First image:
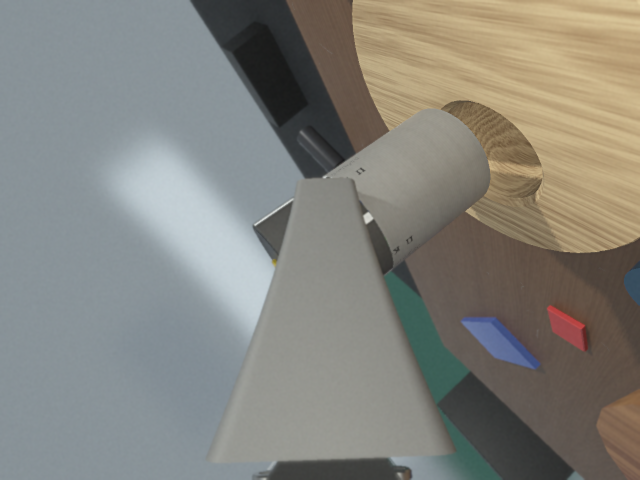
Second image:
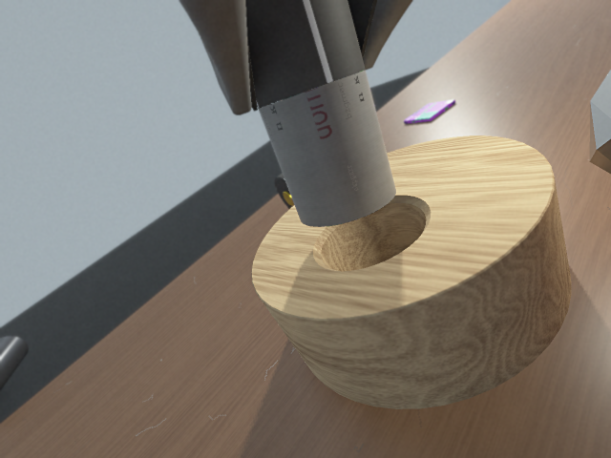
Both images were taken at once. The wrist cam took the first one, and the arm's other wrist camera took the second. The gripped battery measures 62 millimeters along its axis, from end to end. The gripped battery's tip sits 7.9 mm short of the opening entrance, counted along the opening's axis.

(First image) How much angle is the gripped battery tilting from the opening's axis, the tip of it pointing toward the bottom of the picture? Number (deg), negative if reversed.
4
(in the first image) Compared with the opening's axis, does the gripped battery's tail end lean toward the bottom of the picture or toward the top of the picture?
Up
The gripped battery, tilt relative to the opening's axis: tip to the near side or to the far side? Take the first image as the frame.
Far side
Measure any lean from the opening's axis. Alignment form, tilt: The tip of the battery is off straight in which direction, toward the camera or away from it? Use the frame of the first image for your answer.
The tip is off straight by 8° away from the camera.
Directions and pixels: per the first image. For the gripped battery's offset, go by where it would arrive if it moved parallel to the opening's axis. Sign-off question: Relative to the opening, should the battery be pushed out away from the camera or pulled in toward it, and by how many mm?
In toward the camera, 2.1 mm
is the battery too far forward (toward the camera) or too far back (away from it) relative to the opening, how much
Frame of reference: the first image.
too far back, 2.1 mm
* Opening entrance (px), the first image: [484, 157]
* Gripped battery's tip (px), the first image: [446, 157]
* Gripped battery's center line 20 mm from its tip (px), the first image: [398, 192]
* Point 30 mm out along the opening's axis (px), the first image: [413, 220]
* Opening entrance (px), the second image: [368, 229]
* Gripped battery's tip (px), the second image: [347, 204]
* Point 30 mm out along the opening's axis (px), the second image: [329, 145]
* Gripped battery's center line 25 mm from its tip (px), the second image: [323, 130]
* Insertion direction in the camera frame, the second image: [0.43, 0.80, 0.42]
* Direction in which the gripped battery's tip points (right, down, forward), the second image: [0.31, 0.88, 0.36]
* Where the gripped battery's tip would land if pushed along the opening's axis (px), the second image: [356, 223]
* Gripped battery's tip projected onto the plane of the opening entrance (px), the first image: [464, 141]
